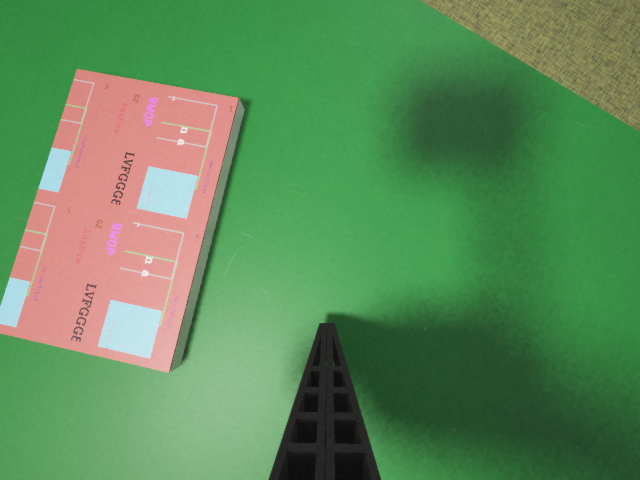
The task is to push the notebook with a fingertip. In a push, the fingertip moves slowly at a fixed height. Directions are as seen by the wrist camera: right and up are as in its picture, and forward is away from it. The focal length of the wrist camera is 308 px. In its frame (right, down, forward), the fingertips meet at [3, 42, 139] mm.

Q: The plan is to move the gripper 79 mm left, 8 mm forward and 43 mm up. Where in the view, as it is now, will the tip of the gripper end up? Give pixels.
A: [161, 236]

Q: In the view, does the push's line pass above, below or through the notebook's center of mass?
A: Through it

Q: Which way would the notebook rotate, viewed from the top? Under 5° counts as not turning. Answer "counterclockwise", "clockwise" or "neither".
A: neither

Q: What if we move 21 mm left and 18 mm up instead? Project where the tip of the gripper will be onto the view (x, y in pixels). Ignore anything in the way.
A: [281, 292]
